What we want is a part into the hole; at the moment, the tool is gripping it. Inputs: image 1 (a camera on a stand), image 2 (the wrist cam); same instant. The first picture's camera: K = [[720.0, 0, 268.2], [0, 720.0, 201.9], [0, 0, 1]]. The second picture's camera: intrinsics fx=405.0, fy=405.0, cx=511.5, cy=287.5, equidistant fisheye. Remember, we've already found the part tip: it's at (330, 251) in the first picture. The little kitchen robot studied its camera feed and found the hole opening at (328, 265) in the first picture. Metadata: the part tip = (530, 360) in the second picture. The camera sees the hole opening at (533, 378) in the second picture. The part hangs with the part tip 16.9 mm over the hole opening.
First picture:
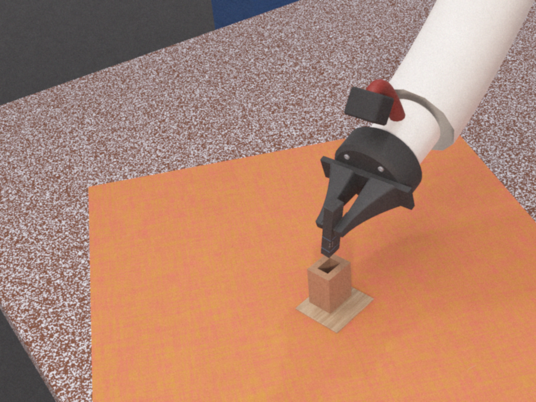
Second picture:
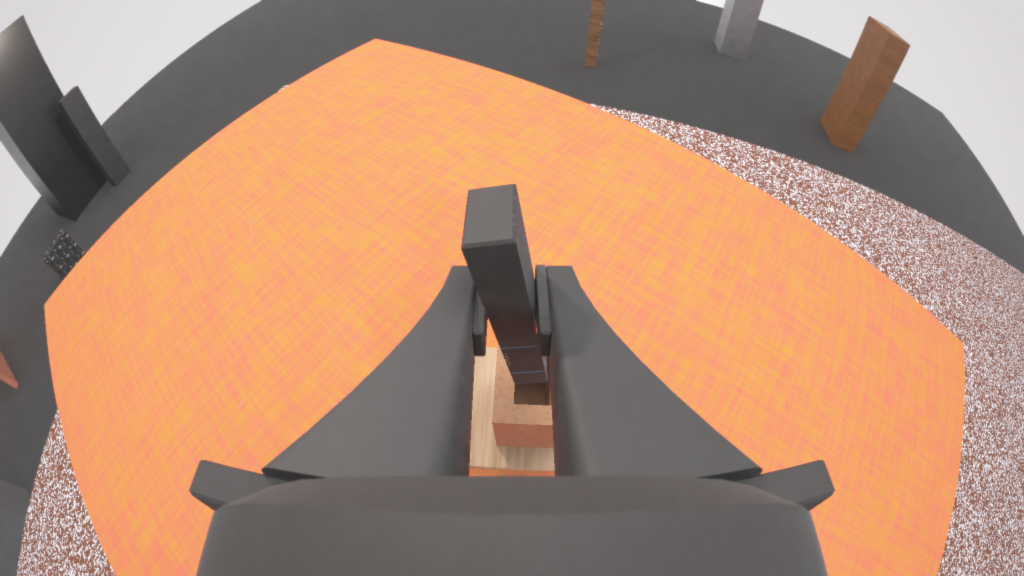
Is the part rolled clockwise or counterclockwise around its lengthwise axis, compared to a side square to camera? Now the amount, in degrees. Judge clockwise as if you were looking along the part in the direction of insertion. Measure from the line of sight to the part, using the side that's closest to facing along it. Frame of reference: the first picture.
Clockwise, 33°
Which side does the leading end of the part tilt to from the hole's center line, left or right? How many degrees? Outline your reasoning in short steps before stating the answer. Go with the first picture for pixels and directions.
Leading end at (330, 251)
50 mm back along its center line: (333, 210)
If it were straight, that would be at (327, 204)
The difference has a component of 5.5 px right
At about 1.24 px/mm, that's 5.5 / 1.24 = 4.4 mm
Its rear end leans asin(4.4 / 50) = 5° that way, so its leading end points left
=> Left, 5°
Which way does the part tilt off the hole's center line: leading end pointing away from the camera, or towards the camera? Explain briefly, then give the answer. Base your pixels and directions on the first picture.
If it were straight, the part would be seen about 50° from end-on
It's seen about 42° from end-on
Its rear end leans 50 - 42 = 8° towards the camera, so its leading end points away from the camera
=> Away
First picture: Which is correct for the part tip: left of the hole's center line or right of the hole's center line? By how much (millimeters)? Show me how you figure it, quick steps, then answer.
Leading end at (330, 251), hole at (328, 265)
Gap along the axis ≈ 16.9 mm
Pushed straight in, it lands at (330, 266)
Its miss has a component of 1.8 px right
Scale that way ≈ 1.15 px/mm
Offset = 1.8 / 1.15 = 1.6 mm
=> Right, 1.6 mm
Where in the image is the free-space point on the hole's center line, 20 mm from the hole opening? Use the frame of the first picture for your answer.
(328, 248)
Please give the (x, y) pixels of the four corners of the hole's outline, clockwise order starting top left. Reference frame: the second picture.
(516, 353), (551, 354), (551, 405), (513, 404)
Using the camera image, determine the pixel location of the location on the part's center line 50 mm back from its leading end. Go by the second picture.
(496, 237)
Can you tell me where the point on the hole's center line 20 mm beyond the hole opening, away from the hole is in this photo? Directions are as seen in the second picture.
(536, 353)
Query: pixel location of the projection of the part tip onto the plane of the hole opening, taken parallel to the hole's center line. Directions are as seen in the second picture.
(528, 380)
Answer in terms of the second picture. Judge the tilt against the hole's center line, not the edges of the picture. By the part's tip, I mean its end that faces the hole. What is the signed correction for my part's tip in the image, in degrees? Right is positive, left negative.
-10°
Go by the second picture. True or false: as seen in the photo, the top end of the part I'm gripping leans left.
True
